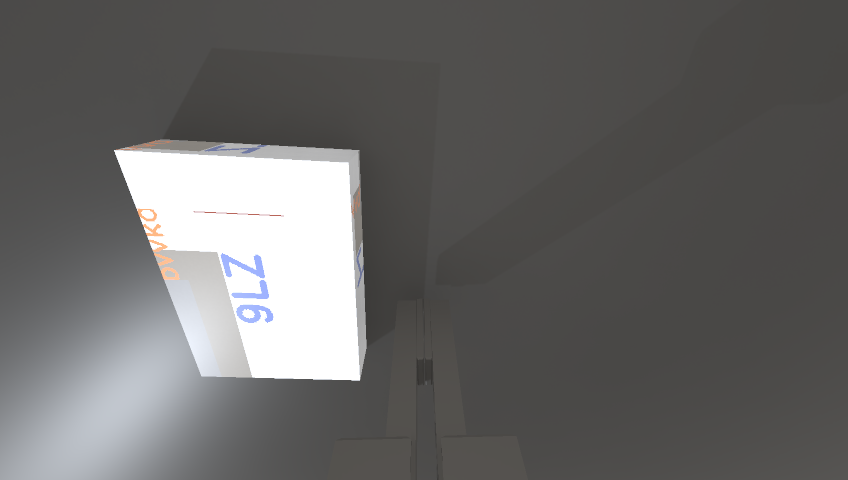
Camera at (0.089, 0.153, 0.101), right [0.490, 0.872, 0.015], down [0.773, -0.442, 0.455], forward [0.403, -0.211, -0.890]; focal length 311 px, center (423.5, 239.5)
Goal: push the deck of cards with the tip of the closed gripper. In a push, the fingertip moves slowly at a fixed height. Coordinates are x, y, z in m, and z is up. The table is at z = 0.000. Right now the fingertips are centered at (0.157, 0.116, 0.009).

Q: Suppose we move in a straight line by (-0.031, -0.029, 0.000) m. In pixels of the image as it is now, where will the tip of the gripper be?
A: (308, 283)

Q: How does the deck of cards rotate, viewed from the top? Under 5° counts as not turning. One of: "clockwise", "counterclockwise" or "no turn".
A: no turn

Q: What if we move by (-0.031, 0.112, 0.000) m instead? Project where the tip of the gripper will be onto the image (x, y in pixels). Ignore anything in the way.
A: (741, 58)

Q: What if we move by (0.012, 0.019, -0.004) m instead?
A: (480, 305)

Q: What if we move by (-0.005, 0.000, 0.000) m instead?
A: (416, 301)
